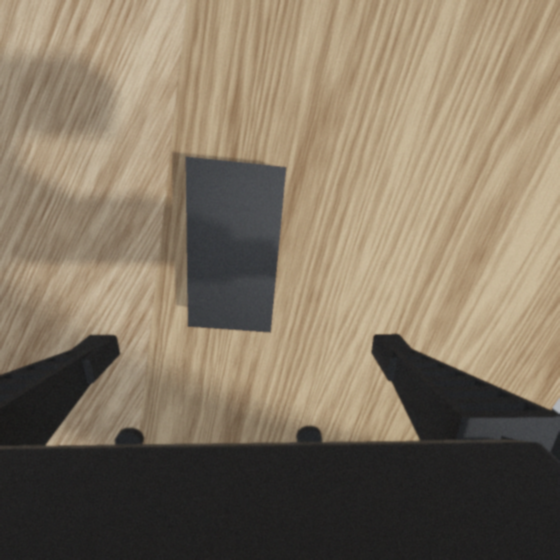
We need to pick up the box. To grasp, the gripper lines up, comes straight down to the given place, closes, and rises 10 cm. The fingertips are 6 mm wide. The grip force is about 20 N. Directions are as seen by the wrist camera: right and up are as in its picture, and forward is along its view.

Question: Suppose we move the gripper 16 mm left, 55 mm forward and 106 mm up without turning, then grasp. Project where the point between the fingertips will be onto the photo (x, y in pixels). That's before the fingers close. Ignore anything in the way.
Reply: (231, 142)

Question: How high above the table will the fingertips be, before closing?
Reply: 7 mm

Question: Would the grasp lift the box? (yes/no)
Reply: no
